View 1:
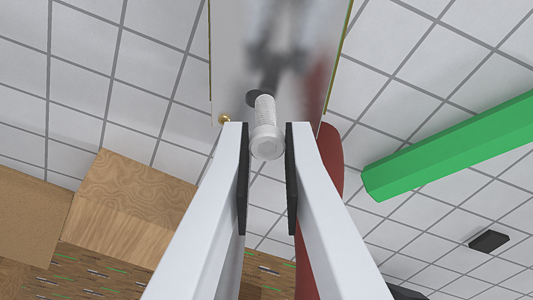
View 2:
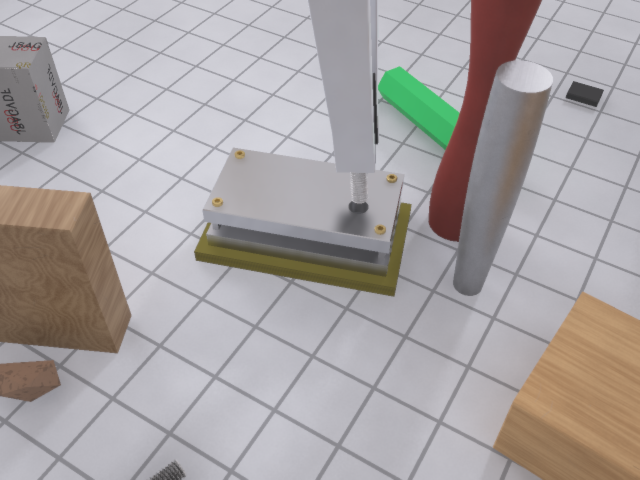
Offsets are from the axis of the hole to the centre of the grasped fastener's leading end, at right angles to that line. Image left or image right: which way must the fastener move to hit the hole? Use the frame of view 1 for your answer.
Image left
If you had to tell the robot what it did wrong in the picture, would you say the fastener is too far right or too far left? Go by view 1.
I'd say it's too far right.
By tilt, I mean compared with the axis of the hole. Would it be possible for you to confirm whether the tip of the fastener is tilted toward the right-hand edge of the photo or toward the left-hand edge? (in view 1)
It is tilted toward the left-hand edge.
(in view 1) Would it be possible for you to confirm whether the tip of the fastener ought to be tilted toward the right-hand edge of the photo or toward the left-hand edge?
It ought to be tilted toward the right-hand edge.
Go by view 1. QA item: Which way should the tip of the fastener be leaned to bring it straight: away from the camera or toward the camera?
The tip should be leaned 5° toward the camera.
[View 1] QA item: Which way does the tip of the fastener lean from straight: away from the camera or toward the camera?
The tip leans 5° away from the camera.
